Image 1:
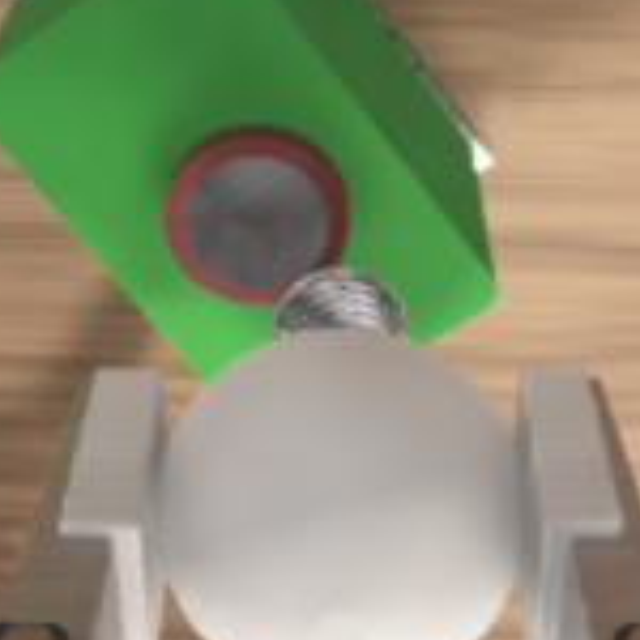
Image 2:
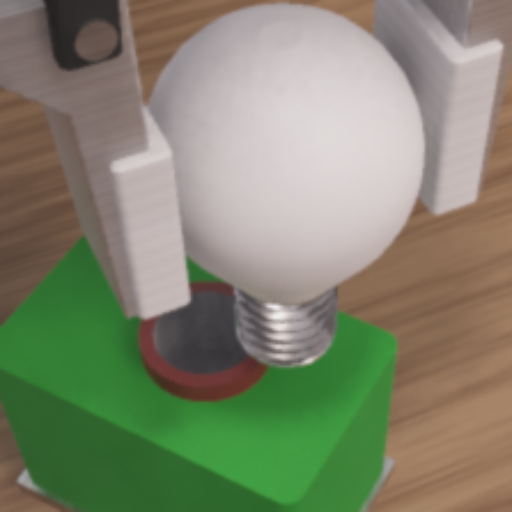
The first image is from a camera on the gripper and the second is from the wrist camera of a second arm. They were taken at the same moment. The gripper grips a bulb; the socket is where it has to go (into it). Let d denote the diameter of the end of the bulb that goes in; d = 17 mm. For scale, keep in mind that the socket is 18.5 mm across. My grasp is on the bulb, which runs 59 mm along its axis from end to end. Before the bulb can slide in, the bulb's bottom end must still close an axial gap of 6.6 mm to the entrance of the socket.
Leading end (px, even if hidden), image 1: (341, 322)
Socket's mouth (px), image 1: (255, 223)
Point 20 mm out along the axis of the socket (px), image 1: (247, 303)
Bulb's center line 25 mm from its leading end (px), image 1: (341, 435)
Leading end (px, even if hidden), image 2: (286, 330)
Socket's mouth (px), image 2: (205, 332)
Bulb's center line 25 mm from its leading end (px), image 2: (284, 225)
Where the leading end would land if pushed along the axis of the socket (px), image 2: (286, 354)
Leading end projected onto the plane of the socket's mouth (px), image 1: (341, 296)
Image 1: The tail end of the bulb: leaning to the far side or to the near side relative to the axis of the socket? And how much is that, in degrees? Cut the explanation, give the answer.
0 degrees
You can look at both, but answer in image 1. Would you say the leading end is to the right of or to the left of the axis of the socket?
Right
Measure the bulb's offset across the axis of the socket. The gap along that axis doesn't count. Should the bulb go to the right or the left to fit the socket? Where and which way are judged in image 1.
It should go to the left.
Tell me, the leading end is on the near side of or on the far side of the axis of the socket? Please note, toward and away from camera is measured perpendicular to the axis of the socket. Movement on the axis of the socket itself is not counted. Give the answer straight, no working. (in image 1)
Far side
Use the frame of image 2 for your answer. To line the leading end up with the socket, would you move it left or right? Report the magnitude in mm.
13.8 mm left
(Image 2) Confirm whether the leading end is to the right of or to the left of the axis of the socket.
Right
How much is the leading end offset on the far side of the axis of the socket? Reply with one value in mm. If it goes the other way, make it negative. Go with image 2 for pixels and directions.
-6.0
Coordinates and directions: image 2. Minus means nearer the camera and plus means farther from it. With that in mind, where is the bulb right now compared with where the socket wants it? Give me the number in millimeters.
-6.0 mm
